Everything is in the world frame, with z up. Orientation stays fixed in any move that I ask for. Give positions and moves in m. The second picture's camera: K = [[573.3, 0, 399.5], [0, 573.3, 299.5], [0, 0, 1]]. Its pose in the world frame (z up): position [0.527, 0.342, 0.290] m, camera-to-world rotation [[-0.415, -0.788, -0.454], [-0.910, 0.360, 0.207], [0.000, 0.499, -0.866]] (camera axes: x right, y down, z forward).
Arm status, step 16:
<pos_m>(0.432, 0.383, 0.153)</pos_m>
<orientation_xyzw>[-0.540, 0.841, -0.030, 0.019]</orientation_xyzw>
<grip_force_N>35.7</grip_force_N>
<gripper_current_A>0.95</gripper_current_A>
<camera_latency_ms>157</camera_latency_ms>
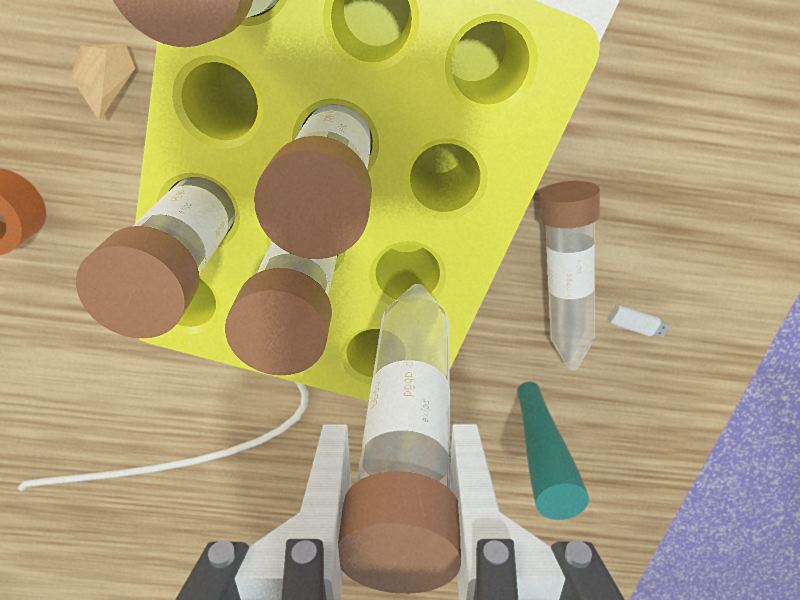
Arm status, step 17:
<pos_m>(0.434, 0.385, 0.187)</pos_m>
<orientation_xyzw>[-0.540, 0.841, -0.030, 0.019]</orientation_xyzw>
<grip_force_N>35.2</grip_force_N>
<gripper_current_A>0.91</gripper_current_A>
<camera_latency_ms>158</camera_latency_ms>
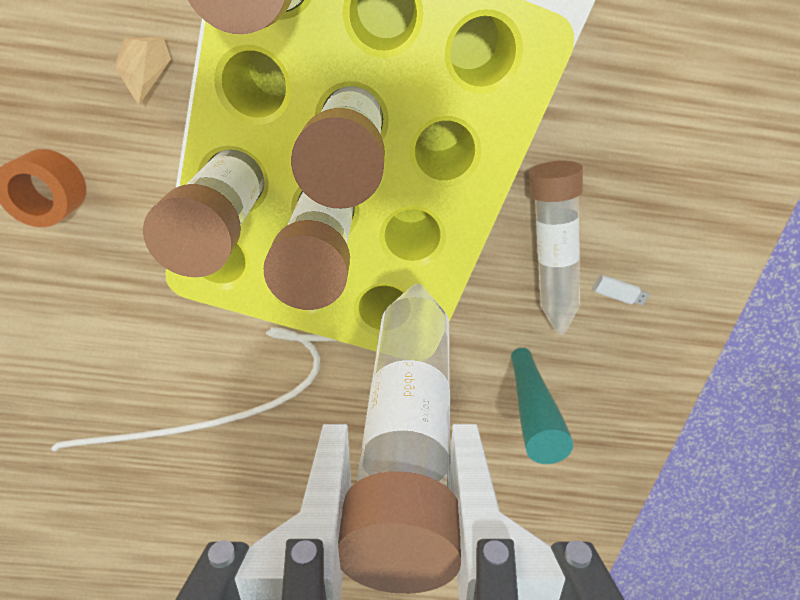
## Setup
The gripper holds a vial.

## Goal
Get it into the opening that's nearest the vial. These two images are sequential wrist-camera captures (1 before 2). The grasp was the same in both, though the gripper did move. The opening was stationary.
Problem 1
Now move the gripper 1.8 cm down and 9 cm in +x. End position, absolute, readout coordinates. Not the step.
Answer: (0.524, 0.385, 0.169)

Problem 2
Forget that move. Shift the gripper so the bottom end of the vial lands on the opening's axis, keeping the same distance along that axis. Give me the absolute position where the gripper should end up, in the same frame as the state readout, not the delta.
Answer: (0.437, 0.385, 0.187)
